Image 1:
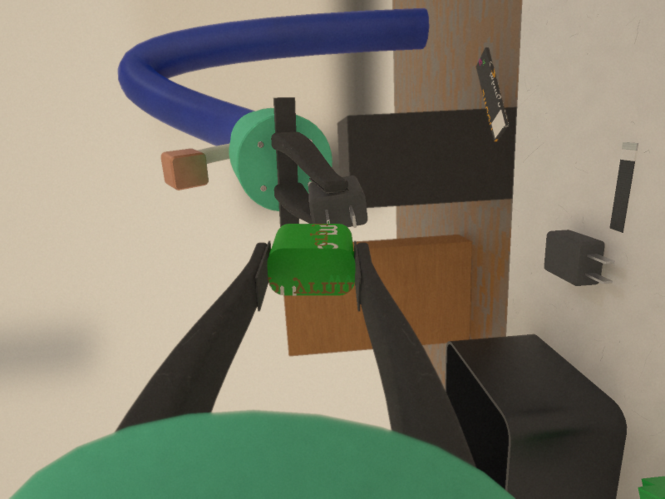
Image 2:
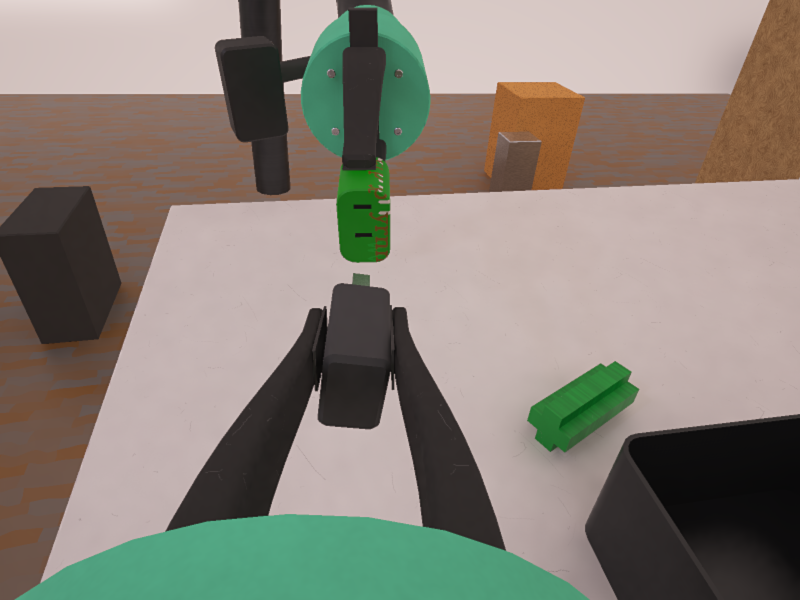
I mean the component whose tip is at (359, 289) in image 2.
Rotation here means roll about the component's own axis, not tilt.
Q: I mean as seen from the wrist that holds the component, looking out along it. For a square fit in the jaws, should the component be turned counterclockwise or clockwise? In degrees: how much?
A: Counterclockwise, 9°
